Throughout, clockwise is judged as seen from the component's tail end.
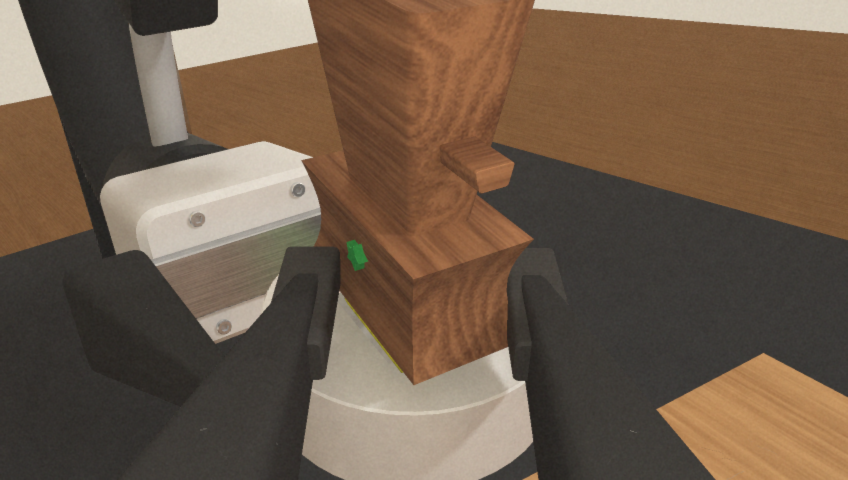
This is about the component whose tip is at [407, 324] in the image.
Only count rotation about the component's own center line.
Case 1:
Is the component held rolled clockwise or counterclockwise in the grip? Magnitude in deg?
30 deg counterclockwise
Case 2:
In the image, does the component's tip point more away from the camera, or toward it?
away
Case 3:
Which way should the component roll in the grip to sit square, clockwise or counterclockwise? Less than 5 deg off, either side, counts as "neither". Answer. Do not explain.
clockwise
